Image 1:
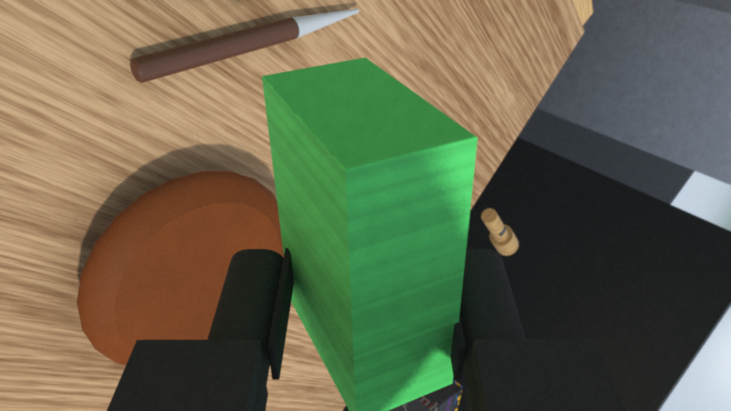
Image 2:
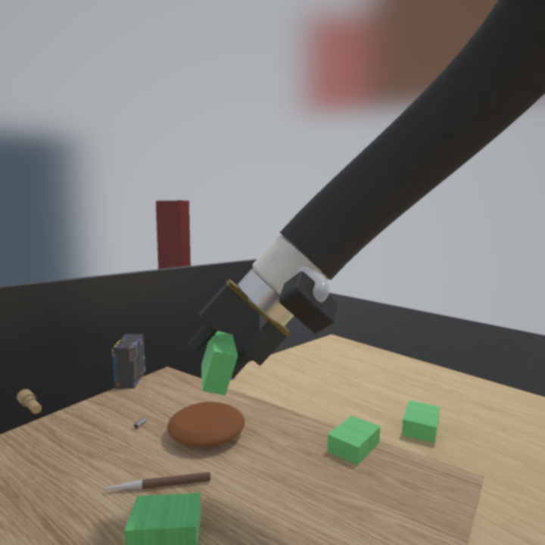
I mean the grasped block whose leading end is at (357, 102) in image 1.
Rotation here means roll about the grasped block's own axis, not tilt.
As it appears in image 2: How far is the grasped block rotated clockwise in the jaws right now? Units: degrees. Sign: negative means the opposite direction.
-25
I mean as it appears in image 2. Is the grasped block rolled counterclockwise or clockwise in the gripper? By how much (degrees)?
counterclockwise, 25°
